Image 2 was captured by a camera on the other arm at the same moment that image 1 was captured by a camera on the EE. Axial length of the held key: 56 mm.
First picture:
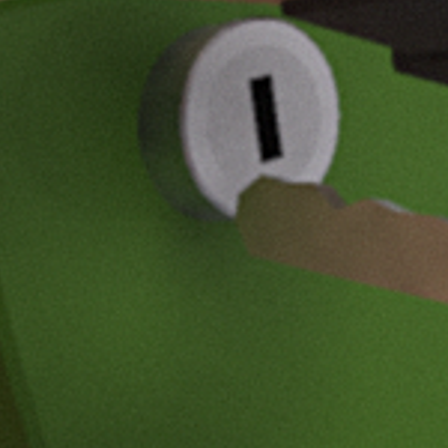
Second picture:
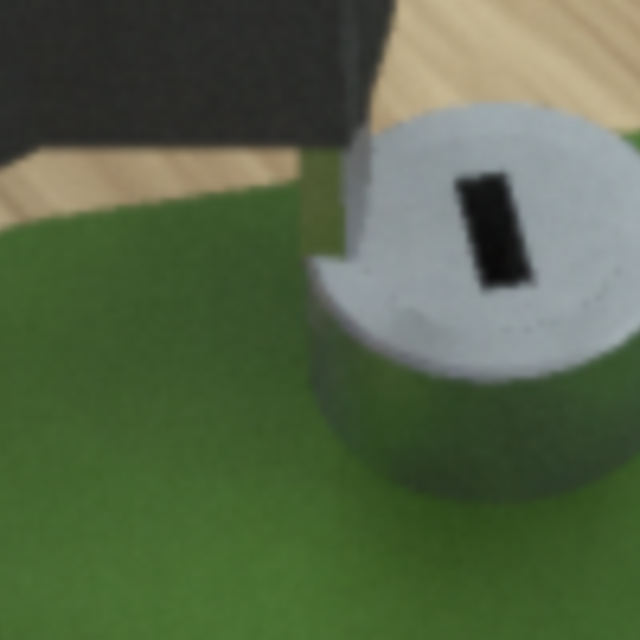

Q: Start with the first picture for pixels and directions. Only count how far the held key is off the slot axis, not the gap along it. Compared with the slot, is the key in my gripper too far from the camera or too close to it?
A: It's too close to the camera.
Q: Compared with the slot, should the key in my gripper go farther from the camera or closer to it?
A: It should go farther from the camera.
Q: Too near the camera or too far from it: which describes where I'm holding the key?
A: Too near the camera.
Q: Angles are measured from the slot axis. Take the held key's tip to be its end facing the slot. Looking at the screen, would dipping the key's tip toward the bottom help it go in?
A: Yes
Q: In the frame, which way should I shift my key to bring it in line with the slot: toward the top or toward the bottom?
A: top
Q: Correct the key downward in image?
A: No
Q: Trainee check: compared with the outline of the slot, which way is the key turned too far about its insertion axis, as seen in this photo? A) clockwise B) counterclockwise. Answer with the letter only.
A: A
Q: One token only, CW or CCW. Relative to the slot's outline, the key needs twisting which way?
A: CCW
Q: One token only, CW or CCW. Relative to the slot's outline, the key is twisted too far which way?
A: CW
